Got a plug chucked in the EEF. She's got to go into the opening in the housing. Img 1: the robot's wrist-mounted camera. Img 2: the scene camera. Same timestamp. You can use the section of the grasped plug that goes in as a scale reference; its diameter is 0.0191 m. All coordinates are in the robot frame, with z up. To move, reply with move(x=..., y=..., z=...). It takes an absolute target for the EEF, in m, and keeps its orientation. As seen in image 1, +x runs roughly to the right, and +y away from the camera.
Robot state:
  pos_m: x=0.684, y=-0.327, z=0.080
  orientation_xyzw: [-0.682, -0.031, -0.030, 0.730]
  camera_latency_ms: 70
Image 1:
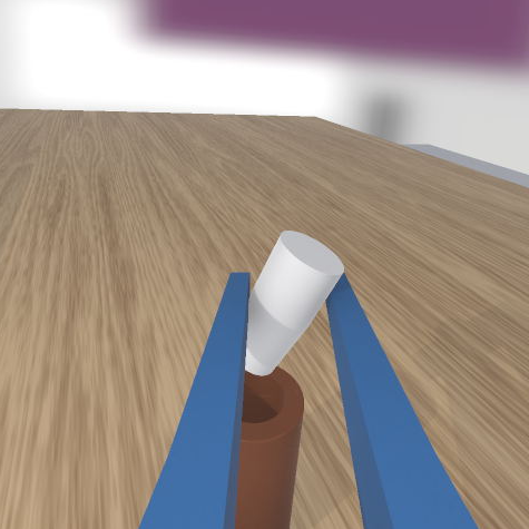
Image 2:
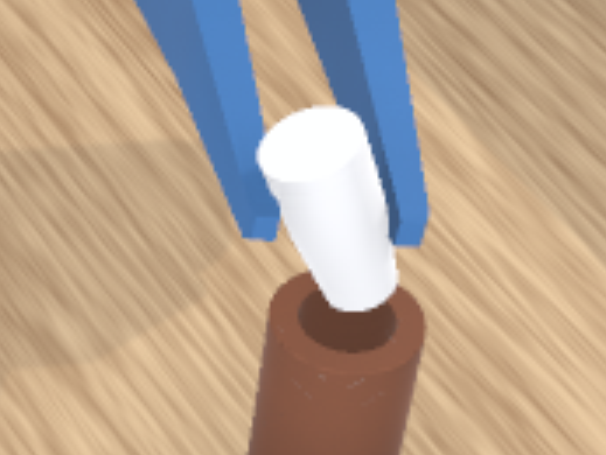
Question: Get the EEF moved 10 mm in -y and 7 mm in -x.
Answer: move(x=0.677, y=-0.337, z=0.080)
